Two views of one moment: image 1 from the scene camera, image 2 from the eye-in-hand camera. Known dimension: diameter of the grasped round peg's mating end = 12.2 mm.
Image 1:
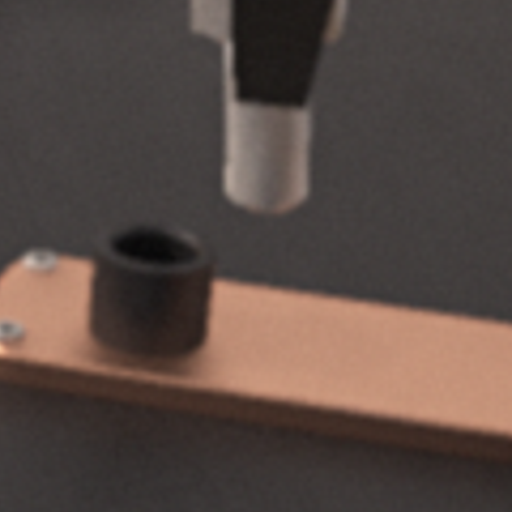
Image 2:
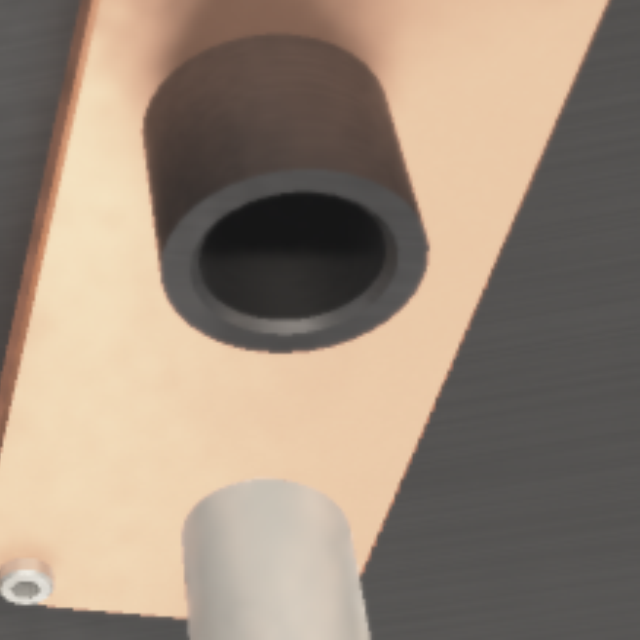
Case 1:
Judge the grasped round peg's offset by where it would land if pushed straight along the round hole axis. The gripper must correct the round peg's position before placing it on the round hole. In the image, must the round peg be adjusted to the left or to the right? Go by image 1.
To the left
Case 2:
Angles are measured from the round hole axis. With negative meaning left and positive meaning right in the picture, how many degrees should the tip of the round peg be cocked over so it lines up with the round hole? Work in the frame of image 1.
-5.2°
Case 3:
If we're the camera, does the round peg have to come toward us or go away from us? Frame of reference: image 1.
away from us
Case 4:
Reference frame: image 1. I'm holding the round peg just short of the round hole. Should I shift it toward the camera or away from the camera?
I should shift it away from the camera.
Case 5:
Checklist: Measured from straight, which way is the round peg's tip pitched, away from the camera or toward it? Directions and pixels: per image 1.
The tip is pitched 2.8° away from the camera.
